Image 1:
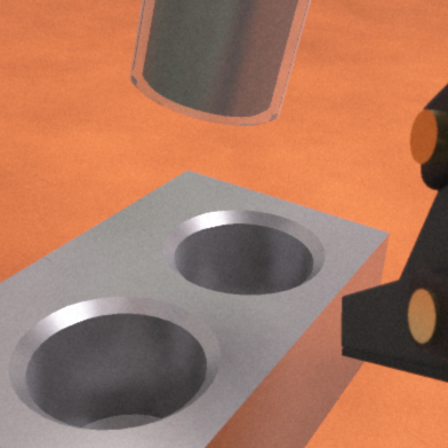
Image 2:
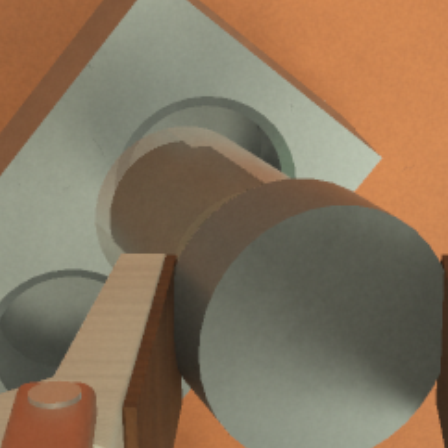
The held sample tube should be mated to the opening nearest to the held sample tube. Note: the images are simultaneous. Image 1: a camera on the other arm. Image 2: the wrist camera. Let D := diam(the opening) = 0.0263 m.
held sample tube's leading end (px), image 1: [205, 98]
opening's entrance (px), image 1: [244, 248]
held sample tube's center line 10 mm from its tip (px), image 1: [218, 39]
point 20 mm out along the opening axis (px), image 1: [250, 149]
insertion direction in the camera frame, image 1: [-0.08, 0.84, 0.54]
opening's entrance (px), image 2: [206, 186]
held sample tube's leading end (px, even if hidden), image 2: [179, 211]
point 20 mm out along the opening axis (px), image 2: [222, 221]
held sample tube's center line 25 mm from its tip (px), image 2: [236, 259]
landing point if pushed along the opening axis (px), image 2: [161, 163]
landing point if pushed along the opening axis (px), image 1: [203, 238]
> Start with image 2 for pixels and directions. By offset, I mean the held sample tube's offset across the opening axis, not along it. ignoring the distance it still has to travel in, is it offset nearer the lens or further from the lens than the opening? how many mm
nearer the lens, 6 mm
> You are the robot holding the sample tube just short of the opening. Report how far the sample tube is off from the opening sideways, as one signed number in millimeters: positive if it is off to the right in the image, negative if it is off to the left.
-5 mm
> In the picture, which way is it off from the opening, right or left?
left
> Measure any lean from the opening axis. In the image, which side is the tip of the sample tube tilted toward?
Left
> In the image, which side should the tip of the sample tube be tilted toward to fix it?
Right
